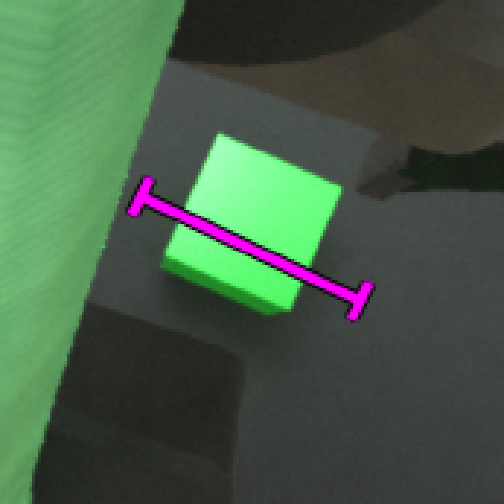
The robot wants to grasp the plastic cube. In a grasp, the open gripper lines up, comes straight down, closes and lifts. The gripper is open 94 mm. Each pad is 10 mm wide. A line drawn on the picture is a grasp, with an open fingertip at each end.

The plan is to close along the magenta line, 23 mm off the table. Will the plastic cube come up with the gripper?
Yes.
